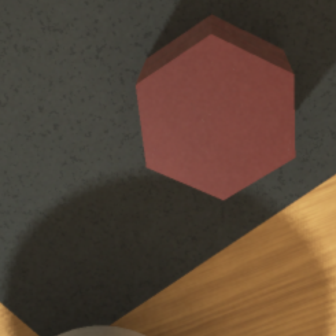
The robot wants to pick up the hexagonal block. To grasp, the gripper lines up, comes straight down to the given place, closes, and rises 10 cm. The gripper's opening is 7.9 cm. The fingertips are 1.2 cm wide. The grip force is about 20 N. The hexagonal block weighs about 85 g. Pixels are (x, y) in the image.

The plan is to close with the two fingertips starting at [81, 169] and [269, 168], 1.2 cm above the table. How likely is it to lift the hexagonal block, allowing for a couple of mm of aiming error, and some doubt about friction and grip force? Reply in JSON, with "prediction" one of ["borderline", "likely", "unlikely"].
{"prediction": "unlikely"}
